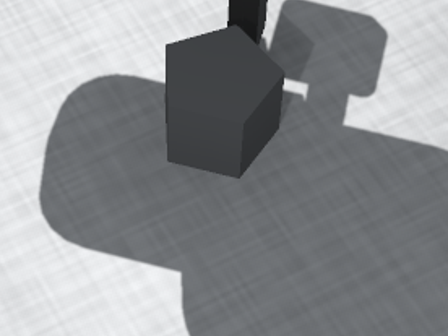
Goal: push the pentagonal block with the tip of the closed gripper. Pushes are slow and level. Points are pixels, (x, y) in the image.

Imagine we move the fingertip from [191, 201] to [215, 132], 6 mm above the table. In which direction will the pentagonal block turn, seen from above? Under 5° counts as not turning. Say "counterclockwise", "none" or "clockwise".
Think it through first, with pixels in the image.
In the image, it goes mostly up.
The center of mass is at [218, 102]. Projected to the push's height, it's at [217, 121].
The push's line passes through the center of mass.
Pushing up, through the center of mass, slides it with almost no turn.
Answer: none
